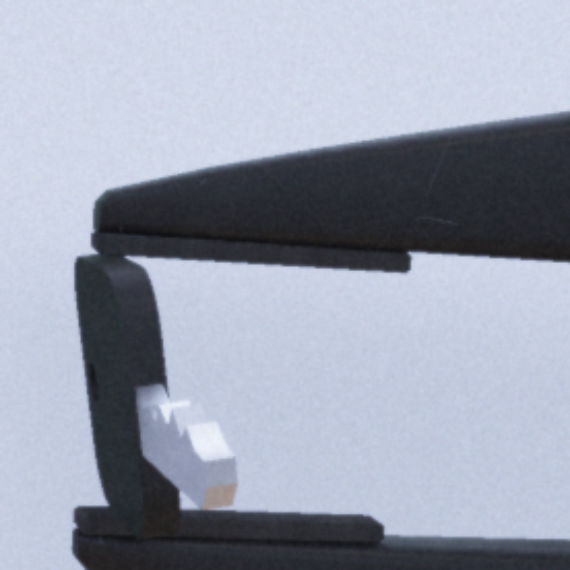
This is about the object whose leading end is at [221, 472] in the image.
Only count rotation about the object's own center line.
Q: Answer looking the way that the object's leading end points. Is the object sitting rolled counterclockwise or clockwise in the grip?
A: Clockwise
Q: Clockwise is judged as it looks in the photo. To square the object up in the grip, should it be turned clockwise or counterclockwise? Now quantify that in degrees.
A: Clockwise, 11°
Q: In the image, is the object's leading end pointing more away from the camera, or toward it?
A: Toward
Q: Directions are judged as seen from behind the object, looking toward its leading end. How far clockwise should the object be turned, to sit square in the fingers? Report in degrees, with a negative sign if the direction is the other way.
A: -11
